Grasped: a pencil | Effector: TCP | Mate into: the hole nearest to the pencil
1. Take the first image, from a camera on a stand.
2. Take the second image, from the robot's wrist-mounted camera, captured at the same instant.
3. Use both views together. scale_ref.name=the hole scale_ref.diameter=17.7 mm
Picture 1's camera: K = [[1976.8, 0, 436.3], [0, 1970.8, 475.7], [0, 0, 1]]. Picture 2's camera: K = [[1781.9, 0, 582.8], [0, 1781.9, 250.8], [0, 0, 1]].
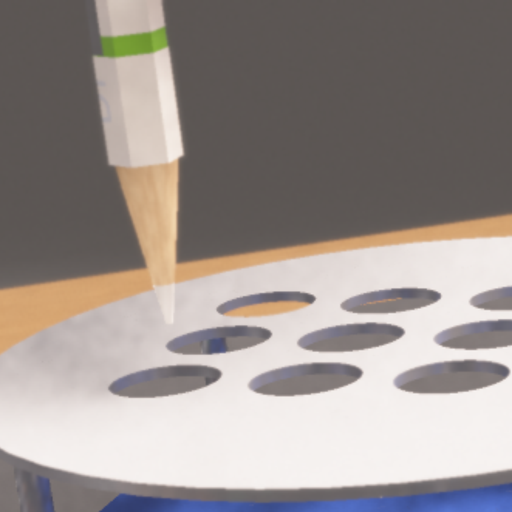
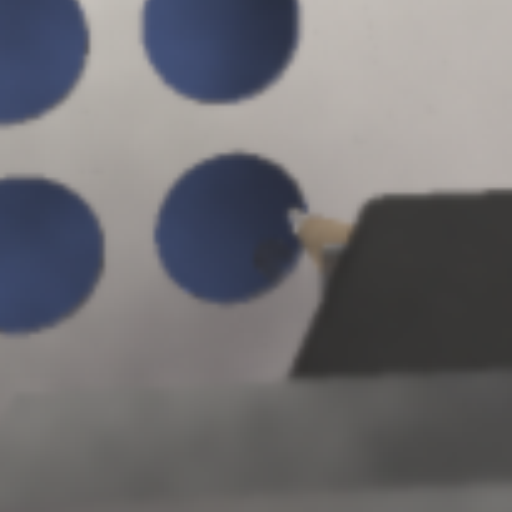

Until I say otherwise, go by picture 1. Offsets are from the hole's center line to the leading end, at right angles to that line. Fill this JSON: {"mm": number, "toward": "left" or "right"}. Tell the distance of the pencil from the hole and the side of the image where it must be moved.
{"mm": 1.9, "toward": "left"}
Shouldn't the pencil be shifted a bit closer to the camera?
No
